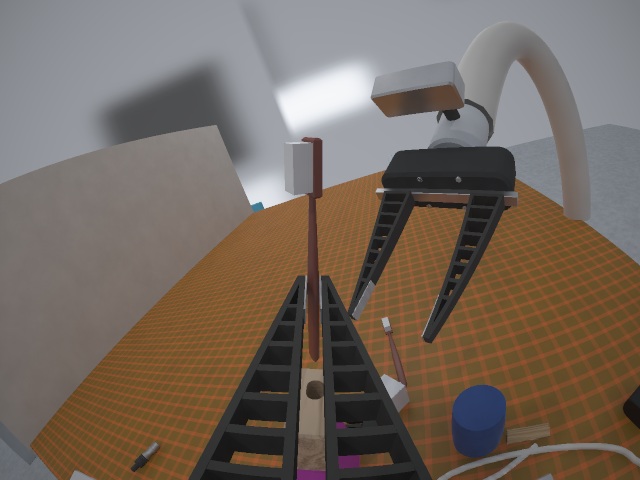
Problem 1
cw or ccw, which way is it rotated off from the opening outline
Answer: ccw
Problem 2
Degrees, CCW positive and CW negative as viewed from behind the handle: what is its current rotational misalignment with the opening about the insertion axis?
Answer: 33.7°
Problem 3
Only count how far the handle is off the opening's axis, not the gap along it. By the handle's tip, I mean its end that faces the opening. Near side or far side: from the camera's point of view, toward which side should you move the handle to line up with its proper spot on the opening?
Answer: Near side
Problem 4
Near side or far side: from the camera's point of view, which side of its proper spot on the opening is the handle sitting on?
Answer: Far side
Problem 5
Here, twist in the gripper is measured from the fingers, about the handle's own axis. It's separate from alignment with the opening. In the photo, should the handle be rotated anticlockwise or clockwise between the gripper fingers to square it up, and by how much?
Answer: It should be rotated 29.5° clockwise between the fingers.
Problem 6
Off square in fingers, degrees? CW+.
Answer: -29.5°
